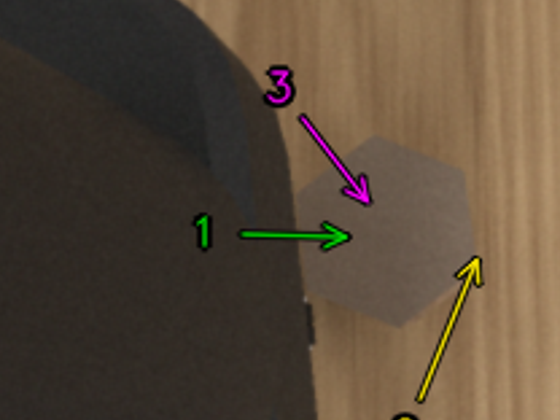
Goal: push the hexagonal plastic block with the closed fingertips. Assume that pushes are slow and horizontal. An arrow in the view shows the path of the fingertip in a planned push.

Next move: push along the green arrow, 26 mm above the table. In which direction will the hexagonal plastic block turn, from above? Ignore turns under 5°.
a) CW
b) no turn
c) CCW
b

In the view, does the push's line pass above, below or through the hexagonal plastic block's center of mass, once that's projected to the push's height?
Through it

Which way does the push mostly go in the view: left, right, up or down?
right

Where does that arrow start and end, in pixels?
From (242, 234) to (346, 237)
